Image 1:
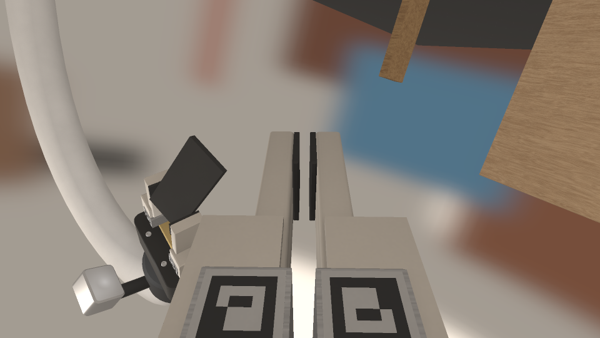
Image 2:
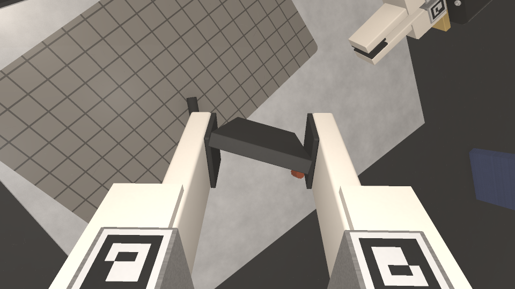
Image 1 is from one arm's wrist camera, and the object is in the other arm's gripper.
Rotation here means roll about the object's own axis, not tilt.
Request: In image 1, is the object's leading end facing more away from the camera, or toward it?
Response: toward
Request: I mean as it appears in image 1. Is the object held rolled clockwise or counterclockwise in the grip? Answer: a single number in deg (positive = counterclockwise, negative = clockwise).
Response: 15.3
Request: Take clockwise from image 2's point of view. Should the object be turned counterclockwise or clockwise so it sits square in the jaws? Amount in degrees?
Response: counterclockwise, 15.3°
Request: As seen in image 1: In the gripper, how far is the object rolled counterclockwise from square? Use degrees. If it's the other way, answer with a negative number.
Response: 15.3
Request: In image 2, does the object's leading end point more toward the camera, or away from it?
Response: away
